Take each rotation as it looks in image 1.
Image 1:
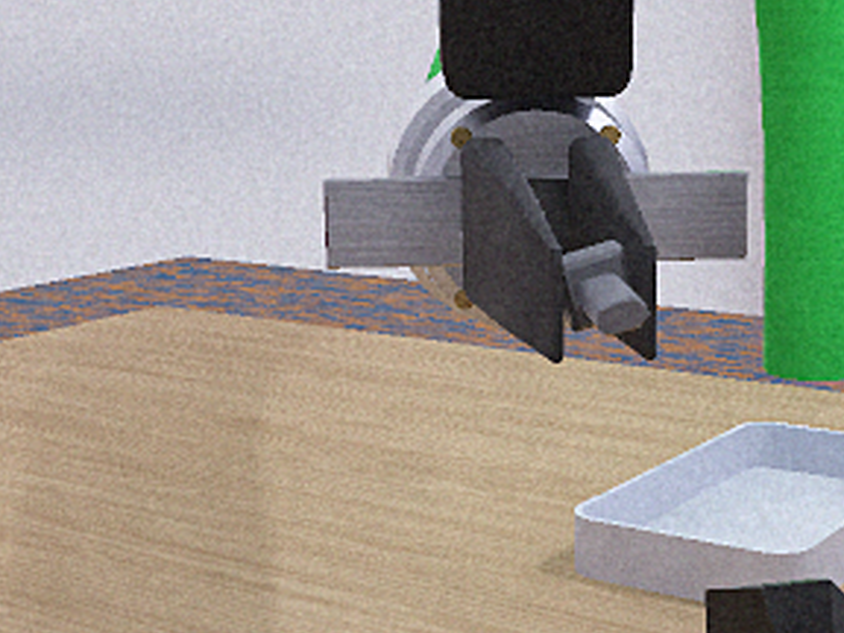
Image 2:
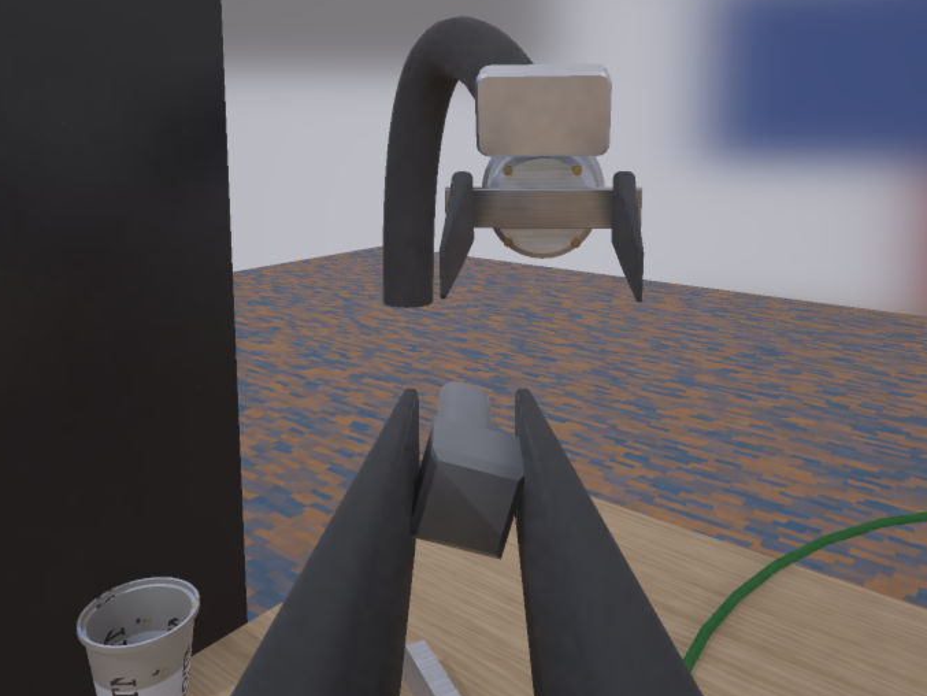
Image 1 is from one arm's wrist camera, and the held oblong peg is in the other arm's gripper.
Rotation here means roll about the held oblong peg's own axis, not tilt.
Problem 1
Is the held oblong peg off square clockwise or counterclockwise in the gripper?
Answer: counterclockwise
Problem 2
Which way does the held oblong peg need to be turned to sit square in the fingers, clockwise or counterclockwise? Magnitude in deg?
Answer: 16° clockwise
